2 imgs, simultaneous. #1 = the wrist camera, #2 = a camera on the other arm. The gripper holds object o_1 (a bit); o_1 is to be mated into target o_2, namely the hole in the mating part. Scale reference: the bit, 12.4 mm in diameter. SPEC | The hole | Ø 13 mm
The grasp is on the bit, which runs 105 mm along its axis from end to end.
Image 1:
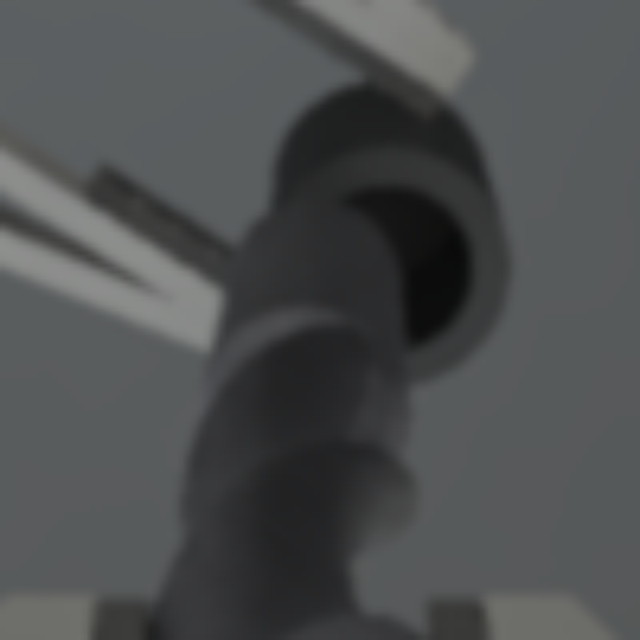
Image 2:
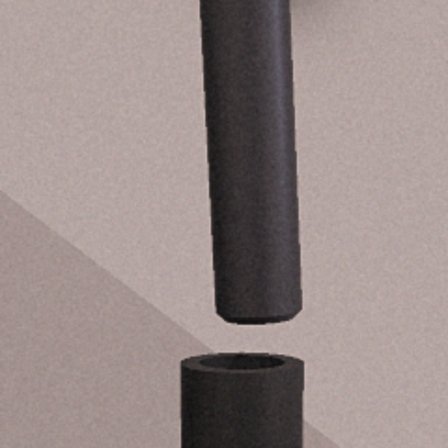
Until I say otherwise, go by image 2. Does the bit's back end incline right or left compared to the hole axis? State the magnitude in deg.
2.6° left

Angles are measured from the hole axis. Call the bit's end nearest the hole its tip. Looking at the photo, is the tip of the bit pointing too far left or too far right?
It's pointing too far right.

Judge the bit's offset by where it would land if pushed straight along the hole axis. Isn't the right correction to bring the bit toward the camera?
No

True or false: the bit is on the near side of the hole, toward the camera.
True

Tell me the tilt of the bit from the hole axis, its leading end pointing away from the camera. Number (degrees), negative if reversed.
2.5
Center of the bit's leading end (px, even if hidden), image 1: (313, 281)
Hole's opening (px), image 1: (388, 269)
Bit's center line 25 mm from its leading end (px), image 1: (309, 345)
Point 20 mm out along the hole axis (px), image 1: (395, 334)
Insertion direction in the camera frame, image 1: [0.02, -0.12, 0.99]
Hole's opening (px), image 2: (242, 362)
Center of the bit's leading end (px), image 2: (259, 318)
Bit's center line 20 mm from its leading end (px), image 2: (252, 177)
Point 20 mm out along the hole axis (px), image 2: (241, 227)
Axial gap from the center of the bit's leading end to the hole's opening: 7.1 mm
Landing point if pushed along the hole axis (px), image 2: (259, 367)
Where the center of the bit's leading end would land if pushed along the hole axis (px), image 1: (313, 259)
